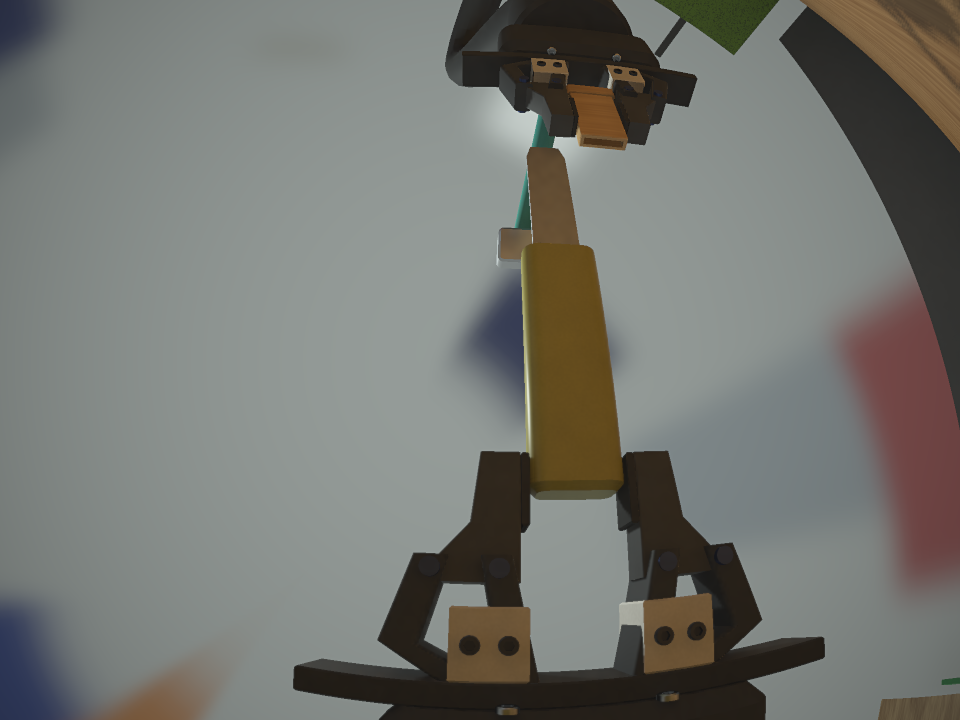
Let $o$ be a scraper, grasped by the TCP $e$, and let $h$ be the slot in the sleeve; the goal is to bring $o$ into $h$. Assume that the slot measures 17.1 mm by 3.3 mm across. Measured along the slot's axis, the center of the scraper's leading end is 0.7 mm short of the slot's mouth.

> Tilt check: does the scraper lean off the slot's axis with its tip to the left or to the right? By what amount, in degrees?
0 degrees

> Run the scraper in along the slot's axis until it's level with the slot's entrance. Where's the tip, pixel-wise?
[543, 147]

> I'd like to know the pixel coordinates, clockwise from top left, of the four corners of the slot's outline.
[584, 137], [623, 141], [622, 147], [583, 144]

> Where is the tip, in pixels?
[544, 148]

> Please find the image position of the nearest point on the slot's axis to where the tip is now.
[603, 143]

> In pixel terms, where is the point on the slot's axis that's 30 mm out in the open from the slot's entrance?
[616, 186]

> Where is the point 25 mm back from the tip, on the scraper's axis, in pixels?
[548, 184]

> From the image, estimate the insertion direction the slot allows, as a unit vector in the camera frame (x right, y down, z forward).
[0.02, -0.86, 0.50]

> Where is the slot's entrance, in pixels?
[603, 142]

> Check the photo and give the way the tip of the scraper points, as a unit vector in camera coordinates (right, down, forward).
[0.02, -0.86, 0.50]

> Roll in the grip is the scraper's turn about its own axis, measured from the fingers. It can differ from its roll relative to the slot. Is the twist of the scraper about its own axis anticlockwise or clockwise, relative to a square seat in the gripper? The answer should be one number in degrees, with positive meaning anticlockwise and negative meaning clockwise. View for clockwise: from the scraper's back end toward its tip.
0
